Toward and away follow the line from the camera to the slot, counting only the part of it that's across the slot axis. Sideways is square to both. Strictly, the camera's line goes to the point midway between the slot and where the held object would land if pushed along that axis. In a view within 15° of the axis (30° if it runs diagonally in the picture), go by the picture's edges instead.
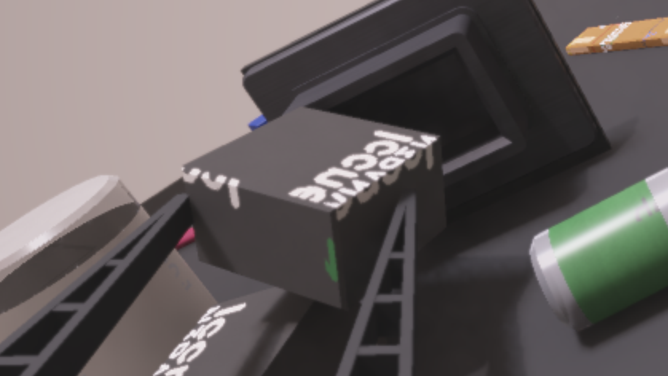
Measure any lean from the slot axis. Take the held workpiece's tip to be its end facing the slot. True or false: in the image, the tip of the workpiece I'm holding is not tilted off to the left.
True

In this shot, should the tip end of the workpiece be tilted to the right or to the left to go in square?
It should be tilted to the left.

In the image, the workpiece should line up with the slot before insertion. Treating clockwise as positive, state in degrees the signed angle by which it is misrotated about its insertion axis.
+26°

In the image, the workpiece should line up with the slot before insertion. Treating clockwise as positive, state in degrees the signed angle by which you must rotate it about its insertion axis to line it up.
-26°

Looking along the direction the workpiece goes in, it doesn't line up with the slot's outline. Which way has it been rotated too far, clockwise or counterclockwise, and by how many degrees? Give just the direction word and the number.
clockwise 26

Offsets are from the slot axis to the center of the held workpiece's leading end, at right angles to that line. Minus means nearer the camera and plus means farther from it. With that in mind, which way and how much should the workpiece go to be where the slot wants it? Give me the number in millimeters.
-5.1 mm

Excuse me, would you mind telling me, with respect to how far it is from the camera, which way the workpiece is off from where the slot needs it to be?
Too far from the camera

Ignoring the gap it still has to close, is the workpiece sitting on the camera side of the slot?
No

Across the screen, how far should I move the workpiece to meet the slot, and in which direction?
4.2 mm to the right
